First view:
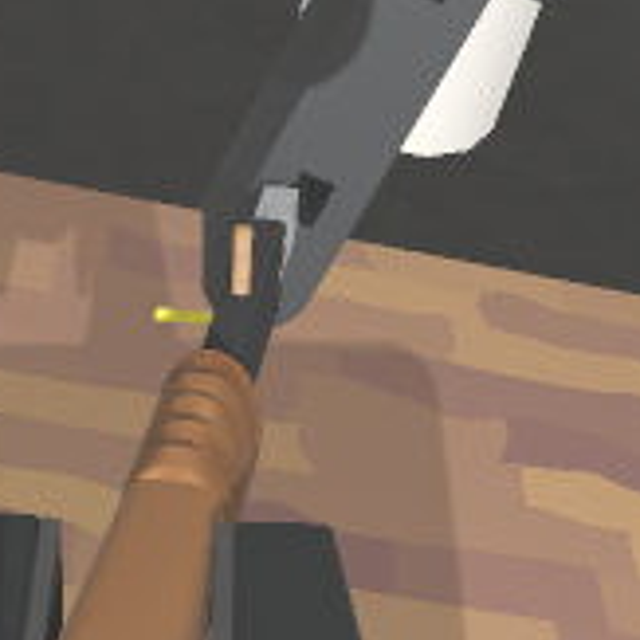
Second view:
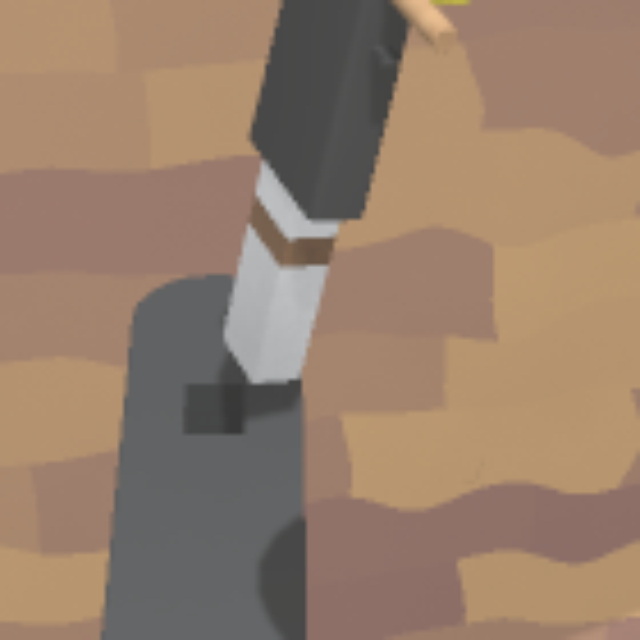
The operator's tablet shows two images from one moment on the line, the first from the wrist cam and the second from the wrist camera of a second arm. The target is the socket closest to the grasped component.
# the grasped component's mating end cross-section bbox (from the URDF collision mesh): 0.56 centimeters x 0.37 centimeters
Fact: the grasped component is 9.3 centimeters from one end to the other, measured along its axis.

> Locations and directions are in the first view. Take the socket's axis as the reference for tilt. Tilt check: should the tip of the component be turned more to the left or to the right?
left
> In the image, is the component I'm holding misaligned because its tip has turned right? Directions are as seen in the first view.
Yes
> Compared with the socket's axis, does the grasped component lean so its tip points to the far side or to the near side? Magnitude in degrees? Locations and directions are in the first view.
far side, 7.3°
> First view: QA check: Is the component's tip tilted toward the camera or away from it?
The tip is tilted 7.3° away from the camera.
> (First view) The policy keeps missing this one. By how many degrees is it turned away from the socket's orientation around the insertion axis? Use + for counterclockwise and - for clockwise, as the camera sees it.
23.8°
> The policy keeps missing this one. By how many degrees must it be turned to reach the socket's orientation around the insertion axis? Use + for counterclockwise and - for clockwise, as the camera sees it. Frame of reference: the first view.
-23.8°
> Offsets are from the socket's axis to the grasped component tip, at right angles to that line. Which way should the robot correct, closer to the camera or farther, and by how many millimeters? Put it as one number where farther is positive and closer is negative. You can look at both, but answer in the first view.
+1.7 mm
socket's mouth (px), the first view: (306, 200)
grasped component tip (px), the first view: (280, 208)
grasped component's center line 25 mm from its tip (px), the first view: (248, 305)
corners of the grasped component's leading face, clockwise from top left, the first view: (265, 184), (298, 187), (295, 233), (263, 229)
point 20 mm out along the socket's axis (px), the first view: (316, 292)
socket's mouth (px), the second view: (214, 408)
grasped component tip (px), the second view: (260, 359)
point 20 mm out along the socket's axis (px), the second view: (208, 166)
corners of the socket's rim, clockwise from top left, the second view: (185, 384), (244, 384), (243, 433), (182, 433)
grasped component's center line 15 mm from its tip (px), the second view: (303, 181)
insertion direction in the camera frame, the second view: [0.00, 0.77, 0.64]
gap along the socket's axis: 4.2 mm
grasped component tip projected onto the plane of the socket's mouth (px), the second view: (260, 407)
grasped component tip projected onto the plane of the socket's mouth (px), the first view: (279, 190)
